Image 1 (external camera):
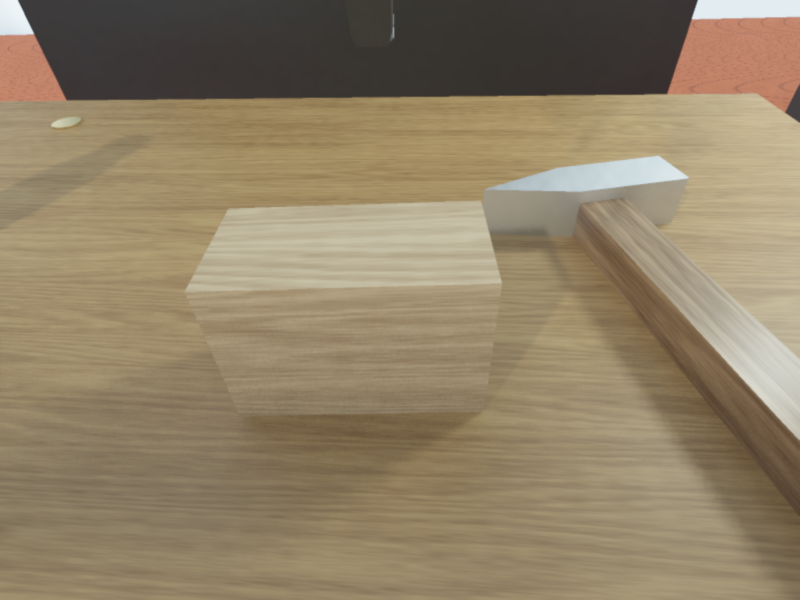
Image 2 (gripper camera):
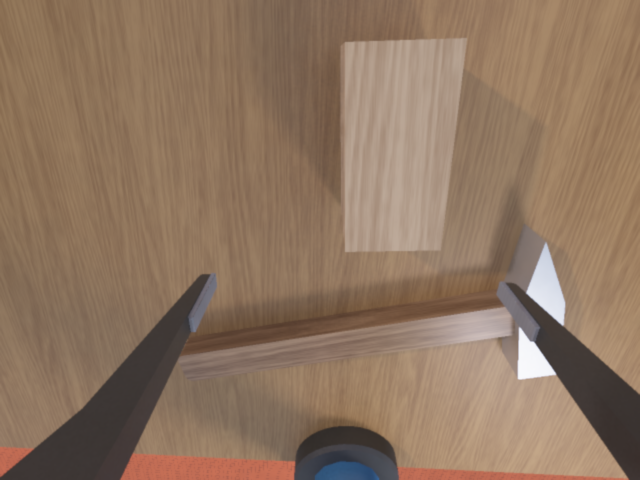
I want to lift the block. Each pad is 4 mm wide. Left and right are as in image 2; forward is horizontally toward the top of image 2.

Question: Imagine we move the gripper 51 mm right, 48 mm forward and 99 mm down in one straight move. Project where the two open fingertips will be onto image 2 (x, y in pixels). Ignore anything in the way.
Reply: [372, 78] and [544, 82]

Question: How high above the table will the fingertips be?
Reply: 32 mm

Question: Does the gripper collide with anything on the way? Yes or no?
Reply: Yes
